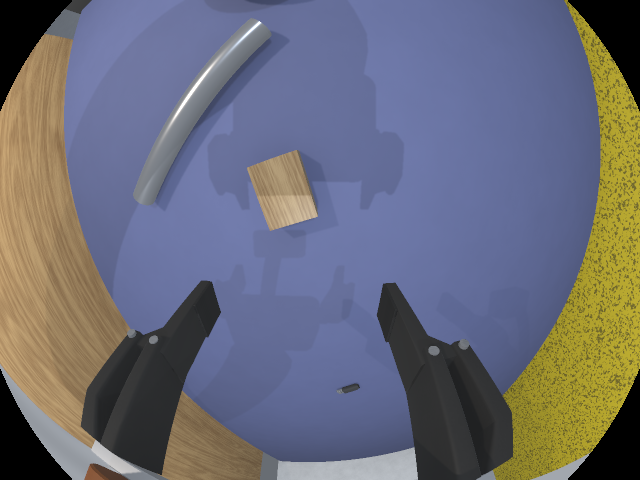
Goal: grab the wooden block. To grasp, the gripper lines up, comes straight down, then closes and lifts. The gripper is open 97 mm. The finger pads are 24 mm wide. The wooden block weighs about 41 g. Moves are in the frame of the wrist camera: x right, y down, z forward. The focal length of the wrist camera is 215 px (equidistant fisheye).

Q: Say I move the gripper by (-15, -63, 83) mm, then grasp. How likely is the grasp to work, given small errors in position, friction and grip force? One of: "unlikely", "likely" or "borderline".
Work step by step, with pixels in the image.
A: Open fingertips: (241, 210) and (340, 210)
Their height above the table: 11 mm
Way in: clear.
The fingers overlap it by 14 mm from their tips.
Width at the pads: 51 mm
Once gripped, the pads press on it about 10° from head-on.
Weight: about 41 g
Center of mass: (284, 189), 21 mm horizontally from the middle of where it's gripped
The pads can hold that.
Answer: likely
